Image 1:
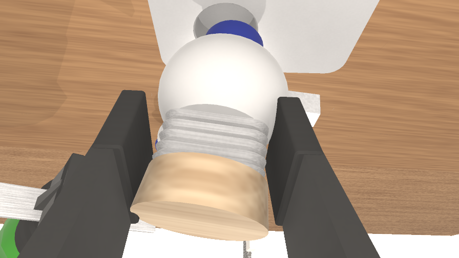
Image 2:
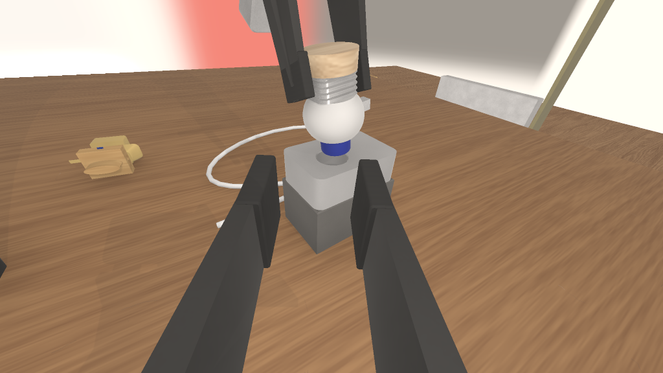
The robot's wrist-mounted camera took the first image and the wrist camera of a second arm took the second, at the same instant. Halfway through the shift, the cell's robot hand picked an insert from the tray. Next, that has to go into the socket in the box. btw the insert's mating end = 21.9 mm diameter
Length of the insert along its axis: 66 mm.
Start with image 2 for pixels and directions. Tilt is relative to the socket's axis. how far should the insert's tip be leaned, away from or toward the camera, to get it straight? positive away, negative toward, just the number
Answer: -4.7°
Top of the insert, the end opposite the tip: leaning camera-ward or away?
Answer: Camera-ward
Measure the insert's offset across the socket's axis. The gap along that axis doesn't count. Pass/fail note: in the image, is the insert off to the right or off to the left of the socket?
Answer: Off to the right
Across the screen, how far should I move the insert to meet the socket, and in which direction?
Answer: 2.6 mm to the left
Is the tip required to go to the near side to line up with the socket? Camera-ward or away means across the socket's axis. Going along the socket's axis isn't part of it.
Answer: Yes
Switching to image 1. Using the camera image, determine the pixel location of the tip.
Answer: (234, 44)
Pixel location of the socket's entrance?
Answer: (225, 31)
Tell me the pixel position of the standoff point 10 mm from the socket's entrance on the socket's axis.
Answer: (225, 50)
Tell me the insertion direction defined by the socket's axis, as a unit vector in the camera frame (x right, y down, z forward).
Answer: [0.00, -0.86, 0.52]
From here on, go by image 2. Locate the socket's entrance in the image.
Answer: (332, 157)
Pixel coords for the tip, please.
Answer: (336, 148)
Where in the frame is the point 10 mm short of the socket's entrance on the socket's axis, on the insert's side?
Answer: (332, 144)
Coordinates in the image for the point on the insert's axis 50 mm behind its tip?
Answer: (330, 77)
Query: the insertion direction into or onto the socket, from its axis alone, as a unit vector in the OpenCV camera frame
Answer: [-0.05, 0.81, 0.58]
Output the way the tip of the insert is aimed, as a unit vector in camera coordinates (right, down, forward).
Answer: [0.07, 0.76, 0.64]
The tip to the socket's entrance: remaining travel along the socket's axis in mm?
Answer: 6.3 mm
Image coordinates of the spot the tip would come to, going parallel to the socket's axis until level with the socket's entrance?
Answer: (335, 156)
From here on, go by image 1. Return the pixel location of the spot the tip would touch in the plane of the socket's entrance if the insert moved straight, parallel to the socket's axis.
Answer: (233, 32)
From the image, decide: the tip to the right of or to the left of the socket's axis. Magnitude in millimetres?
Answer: Right, 3.1 mm
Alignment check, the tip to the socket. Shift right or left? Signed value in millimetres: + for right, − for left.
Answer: -3.1
